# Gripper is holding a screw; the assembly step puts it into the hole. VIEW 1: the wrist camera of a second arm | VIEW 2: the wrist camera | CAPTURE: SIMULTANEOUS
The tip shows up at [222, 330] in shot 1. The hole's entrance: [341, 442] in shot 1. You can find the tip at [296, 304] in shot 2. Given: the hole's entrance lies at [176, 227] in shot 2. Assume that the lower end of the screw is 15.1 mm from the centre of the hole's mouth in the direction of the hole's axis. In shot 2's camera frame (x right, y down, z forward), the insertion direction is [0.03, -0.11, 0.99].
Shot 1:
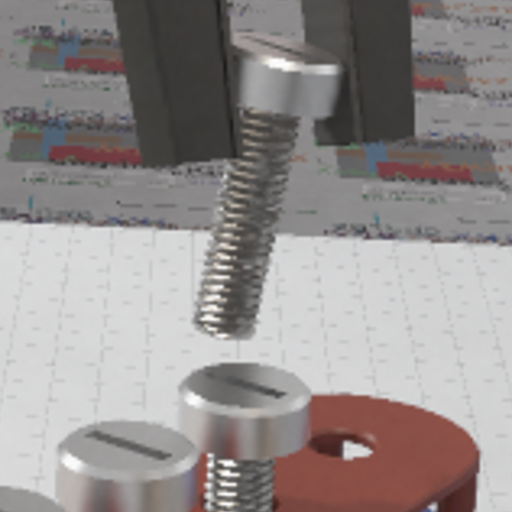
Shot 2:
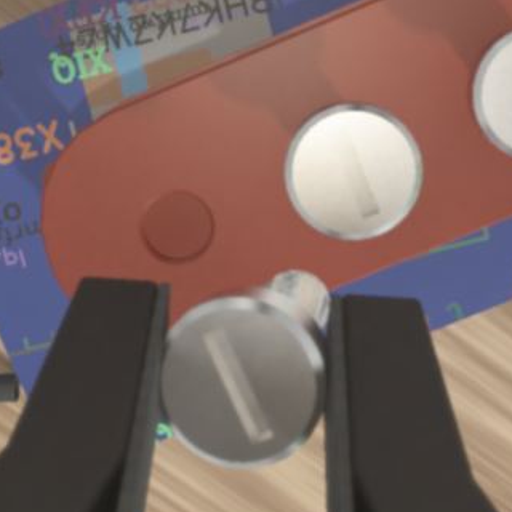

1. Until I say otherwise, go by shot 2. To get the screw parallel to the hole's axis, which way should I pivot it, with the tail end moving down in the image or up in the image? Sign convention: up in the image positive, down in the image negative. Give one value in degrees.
-1.3
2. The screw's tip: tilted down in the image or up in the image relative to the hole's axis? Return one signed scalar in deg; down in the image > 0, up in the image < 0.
1.3
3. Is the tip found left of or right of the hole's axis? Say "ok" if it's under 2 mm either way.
Right
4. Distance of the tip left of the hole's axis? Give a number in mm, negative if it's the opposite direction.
-14
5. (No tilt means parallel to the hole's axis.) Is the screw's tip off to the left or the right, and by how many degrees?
The right, 9.4°
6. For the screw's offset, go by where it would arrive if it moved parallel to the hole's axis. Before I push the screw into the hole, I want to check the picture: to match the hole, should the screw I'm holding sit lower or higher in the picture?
higher
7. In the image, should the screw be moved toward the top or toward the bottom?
Top
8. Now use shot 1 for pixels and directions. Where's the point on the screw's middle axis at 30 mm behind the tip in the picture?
[273, 88]
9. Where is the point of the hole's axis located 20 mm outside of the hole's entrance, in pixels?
[352, 290]
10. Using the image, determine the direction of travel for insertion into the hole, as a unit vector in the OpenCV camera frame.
[-0.09, 0.93, 0.37]
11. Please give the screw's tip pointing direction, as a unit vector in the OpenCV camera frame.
[-0.23, 0.93, 0.28]
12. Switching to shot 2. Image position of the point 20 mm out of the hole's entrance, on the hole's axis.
[164, 259]
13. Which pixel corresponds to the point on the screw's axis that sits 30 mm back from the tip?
[247, 372]
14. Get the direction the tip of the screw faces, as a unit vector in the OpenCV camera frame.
[0.20, -0.09, 0.98]
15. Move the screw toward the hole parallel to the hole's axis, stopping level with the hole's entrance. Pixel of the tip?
[293, 276]
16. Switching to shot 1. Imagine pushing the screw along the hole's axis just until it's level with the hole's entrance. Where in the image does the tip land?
[216, 446]
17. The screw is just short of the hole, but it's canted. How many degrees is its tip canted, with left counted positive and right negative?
+8.5°
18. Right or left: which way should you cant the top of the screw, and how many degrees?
Left, 8.5 degrees
